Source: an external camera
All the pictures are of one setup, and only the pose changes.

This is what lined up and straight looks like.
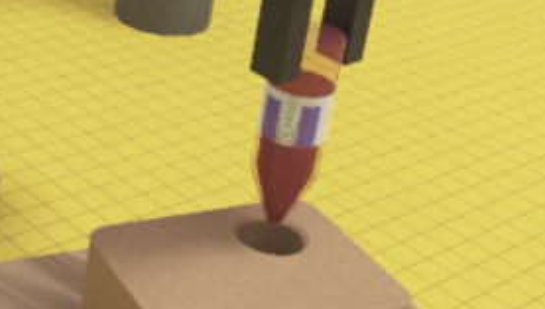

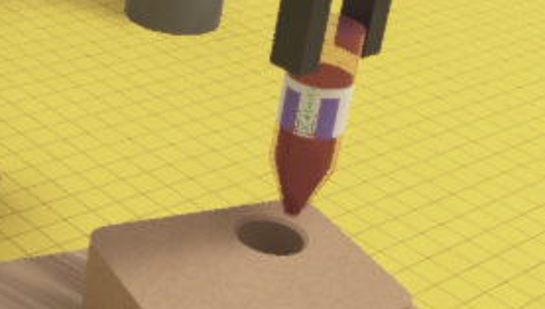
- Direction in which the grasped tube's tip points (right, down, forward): [-0.11, 0.89, 0.44]

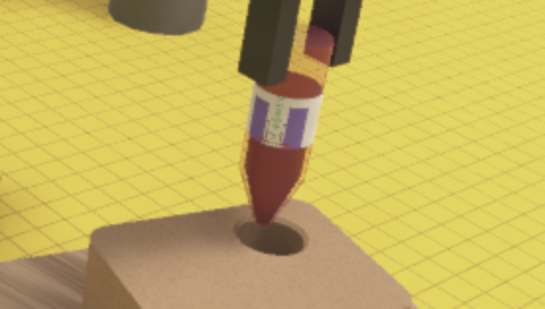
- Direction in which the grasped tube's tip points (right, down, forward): [-0.12, 0.89, 0.43]

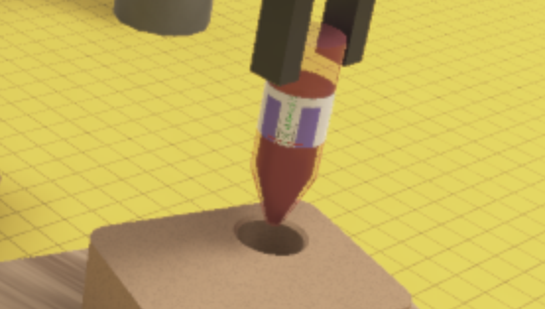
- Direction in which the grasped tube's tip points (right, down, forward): [-0.12, 0.89, 0.45]

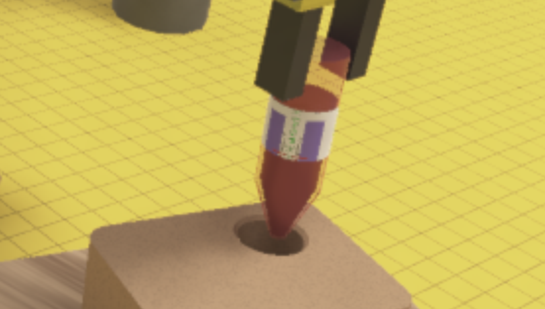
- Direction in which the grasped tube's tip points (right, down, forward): [-0.11, 0.89, 0.44]

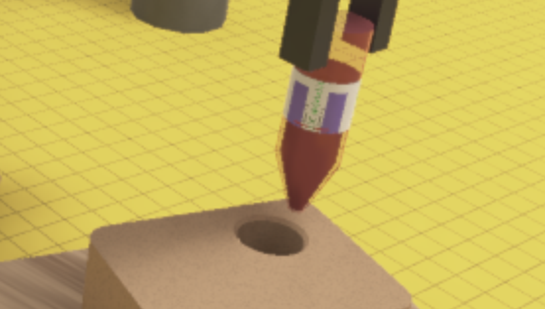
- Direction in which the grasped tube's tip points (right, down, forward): [-0.14, 0.90, 0.42]

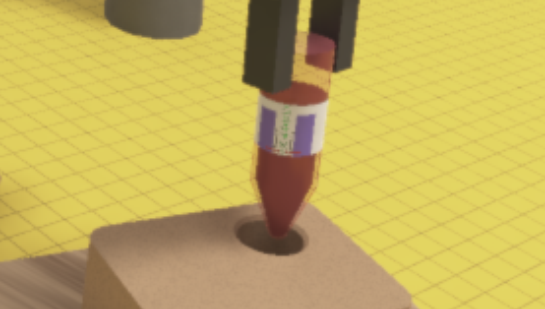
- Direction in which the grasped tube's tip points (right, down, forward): [-0.05, 0.92, 0.39]
